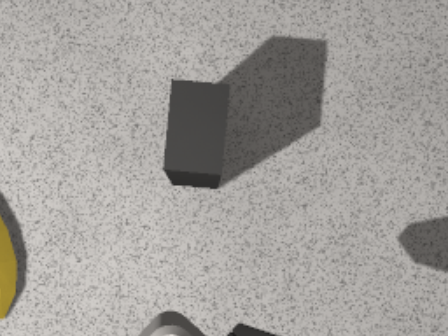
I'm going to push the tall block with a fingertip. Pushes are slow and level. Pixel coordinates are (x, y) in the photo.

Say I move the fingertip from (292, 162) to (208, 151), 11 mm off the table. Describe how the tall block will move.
It slides along with almost no turn.

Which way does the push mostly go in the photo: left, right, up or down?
left
